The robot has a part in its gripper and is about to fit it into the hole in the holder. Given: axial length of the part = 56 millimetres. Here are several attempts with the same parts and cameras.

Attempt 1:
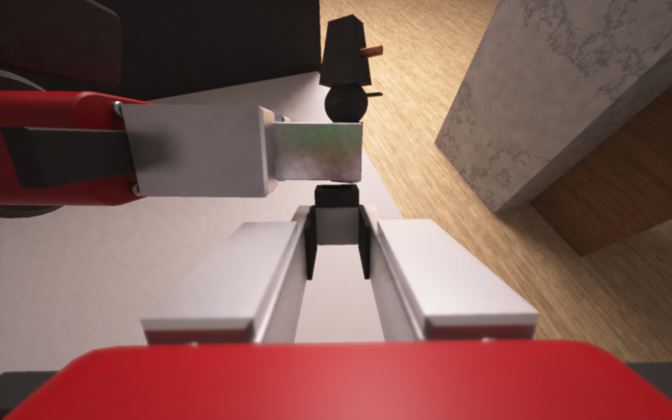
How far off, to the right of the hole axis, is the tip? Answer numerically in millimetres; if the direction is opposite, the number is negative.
3.8
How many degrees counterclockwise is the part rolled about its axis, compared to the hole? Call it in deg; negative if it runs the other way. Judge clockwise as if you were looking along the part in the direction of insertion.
-32
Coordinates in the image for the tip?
(345, 181)
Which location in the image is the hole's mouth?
(336, 187)
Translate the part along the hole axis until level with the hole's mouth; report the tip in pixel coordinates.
(345, 186)
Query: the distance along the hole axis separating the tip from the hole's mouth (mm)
2.3 mm

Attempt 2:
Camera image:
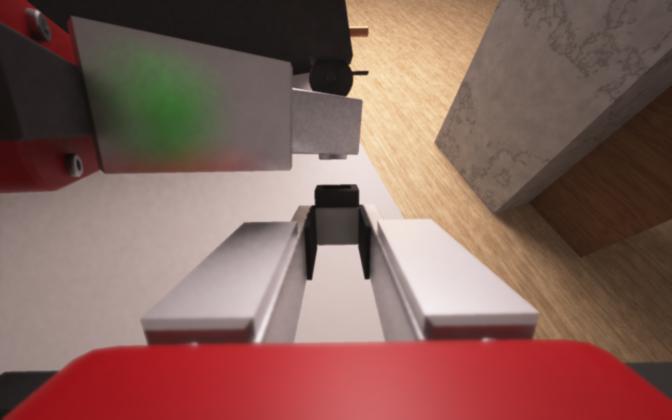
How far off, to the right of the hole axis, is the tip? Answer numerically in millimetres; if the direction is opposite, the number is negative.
-1.4
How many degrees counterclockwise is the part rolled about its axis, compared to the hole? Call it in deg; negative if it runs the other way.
2
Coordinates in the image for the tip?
(332, 158)
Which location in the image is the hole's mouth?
(336, 187)
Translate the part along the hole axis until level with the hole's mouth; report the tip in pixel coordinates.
(333, 185)
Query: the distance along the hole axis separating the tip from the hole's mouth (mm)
11.4 mm

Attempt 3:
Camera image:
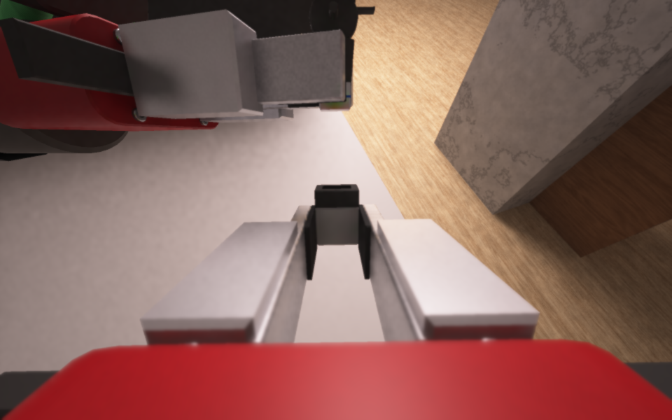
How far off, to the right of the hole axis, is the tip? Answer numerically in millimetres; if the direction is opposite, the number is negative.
-0.2
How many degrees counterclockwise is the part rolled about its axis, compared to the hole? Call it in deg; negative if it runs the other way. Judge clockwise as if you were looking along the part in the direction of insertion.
0
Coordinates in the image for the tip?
(334, 110)
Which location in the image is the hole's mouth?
(336, 187)
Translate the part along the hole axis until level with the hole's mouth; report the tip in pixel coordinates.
(336, 187)
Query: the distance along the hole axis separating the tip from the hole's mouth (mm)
30.0 mm
